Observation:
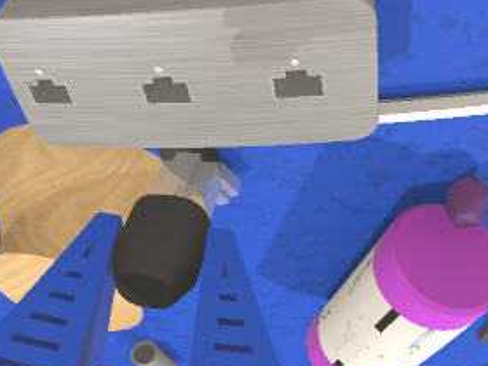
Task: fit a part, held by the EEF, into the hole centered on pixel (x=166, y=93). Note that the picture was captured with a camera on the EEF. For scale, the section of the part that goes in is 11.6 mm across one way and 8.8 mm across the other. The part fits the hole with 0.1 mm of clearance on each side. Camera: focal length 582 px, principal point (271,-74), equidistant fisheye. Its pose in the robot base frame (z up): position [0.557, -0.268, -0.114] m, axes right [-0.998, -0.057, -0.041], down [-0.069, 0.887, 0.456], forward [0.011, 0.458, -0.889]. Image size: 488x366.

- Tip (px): (193,172)
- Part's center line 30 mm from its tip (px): (150,275)
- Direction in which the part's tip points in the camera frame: [0.14, -0.26, 0.95]
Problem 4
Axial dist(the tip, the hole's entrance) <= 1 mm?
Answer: No
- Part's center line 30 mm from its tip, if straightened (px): (171,296)
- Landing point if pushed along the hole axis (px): (210,81)
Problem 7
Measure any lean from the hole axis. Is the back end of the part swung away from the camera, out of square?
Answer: No
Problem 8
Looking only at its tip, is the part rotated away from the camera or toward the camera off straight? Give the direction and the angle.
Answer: Away from the camera, 10°
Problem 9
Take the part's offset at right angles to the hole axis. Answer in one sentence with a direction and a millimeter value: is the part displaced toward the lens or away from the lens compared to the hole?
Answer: It is displaced 7.8 mm toward the lens.
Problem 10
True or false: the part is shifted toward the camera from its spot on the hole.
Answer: True
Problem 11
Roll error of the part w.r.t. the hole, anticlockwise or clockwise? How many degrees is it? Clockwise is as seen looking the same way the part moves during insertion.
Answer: 0°
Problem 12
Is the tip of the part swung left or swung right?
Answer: It's swung right.
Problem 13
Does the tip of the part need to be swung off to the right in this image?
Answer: No.
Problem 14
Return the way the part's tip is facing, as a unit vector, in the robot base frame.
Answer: [-0.11, 0.20, -0.97]
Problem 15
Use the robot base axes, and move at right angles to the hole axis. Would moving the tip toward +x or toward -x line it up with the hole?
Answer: +x
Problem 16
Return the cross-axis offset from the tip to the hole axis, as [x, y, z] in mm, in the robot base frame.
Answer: [11.3, 5.8, 0.0]
